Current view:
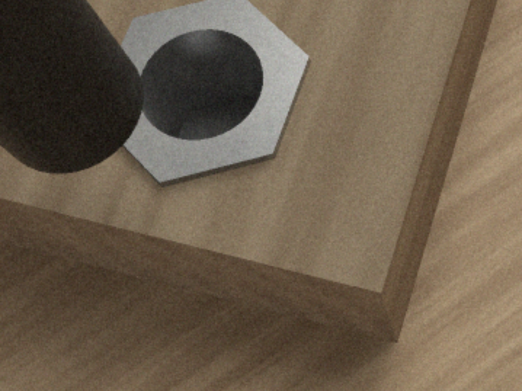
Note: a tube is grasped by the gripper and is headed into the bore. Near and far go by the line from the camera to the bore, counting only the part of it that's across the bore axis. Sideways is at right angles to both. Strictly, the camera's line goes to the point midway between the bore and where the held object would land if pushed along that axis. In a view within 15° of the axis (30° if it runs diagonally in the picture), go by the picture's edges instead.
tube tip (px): (71, 105)
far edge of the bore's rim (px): (171, 39)
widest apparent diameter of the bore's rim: 128 px
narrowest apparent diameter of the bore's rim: 107 px
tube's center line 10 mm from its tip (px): (30, 61)
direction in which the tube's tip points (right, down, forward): [0.04, 0.41, 0.91]
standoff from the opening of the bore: 20.3 mm
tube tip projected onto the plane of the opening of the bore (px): (131, 182)
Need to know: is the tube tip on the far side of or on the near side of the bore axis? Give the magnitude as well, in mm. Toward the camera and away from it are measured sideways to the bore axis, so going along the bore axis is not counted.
near side, 6.9 mm
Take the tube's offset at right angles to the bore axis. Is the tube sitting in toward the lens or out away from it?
in
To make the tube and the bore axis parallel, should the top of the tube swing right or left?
right
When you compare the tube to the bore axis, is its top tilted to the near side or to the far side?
near side
